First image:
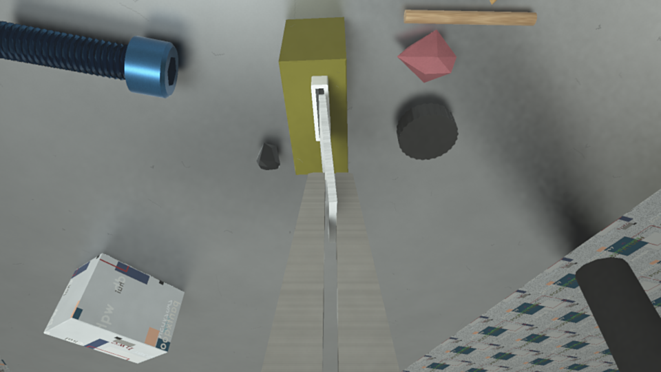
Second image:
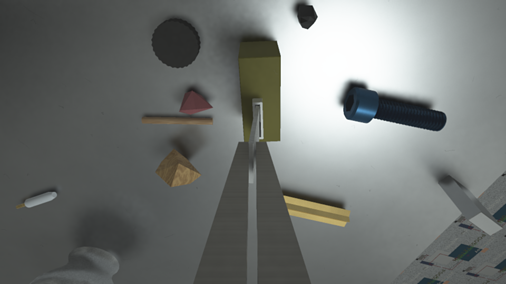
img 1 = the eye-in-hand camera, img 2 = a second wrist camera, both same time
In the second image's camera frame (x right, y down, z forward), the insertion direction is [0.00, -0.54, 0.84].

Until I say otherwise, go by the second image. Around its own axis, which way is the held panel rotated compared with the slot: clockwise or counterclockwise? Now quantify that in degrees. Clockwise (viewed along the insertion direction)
clockwise, 3°
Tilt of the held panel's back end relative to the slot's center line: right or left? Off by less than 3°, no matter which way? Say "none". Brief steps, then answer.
Leading end at (257, 122)
50 mm back along its center line: (252, 153)
If it were straight, that would be at (258, 158)
The difference has a component of 5.7 px left
At about 1.51 px/mm, that's 5.7 / 1.51 = 3.8 mm
Its back end leans asin(3.8 / 50) = 4° that way, so its leading end points right
Answer: left
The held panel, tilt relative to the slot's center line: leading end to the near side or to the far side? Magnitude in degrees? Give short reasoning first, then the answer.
If it were straight, the held panel would be seen about 29° from end-on
It's seen about 24° from end-on
Its back end leans 29 - 24 = 5° to the near side, so its leading end points to the far side
Answer: far side, 5°
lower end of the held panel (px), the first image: (322, 118)
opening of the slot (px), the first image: (321, 114)
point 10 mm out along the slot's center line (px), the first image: (321, 127)
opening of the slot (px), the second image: (258, 121)
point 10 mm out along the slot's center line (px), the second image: (258, 127)
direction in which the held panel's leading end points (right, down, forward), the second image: [0.08, -0.47, 0.88]
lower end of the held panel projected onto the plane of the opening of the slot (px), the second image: (257, 121)
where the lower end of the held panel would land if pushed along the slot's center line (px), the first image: (322, 115)
